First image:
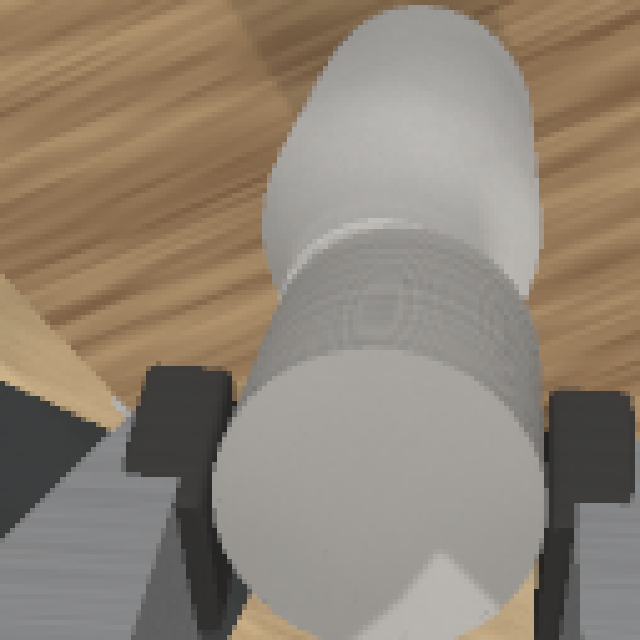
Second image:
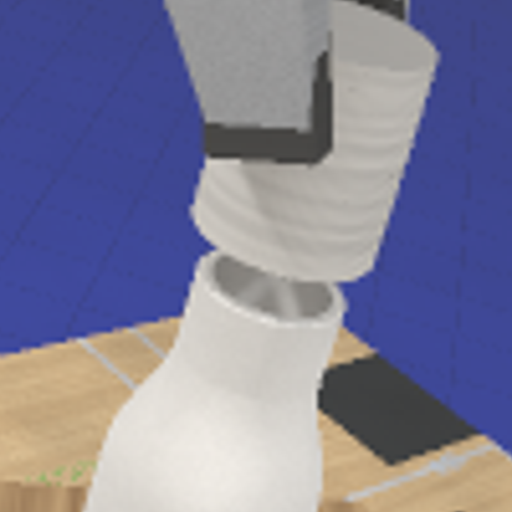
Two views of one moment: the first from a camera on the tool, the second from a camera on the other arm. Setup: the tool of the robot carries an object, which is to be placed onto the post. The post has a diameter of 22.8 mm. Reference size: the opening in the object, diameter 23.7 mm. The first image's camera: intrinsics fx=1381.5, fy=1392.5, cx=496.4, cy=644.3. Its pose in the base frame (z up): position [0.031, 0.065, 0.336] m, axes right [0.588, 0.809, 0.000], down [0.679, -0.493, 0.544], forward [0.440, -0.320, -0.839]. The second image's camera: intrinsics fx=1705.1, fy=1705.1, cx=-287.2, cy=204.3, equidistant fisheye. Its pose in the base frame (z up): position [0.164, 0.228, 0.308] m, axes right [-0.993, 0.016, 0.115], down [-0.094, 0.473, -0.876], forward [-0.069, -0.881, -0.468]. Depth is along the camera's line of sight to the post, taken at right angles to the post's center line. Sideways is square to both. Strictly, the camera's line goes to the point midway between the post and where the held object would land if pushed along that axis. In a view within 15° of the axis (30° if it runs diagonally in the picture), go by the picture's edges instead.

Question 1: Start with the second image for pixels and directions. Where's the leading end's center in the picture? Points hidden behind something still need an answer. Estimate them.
[283, 235]

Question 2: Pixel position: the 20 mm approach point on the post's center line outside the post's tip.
[308, 162]

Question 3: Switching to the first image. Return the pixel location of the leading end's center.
[404, 362]

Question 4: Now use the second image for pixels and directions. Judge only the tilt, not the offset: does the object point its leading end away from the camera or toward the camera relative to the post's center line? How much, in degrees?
0 degrees

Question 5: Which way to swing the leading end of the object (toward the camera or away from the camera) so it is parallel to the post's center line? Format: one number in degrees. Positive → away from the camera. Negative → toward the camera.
0

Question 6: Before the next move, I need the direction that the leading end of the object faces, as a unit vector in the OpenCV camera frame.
[-0.12, 0.88, 0.46]

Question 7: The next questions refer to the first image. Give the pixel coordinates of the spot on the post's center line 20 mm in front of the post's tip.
[369, 404]

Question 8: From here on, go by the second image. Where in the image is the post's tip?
[272, 284]

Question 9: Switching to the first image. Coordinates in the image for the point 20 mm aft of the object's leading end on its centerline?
[390, 447]

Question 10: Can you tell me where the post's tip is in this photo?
[384, 329]

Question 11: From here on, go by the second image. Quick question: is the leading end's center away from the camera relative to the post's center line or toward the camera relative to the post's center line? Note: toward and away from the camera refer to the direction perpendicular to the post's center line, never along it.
toward

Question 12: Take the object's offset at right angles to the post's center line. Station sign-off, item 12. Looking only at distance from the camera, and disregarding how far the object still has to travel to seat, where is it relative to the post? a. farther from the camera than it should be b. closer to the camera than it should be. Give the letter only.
b

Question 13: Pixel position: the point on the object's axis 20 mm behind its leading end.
[320, 108]

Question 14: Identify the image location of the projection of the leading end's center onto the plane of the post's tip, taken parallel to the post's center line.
[266, 290]

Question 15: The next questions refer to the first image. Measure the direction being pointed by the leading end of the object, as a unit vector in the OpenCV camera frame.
[0.01, -0.54, 0.84]

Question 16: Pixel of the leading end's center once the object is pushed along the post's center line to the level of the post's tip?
[409, 329]
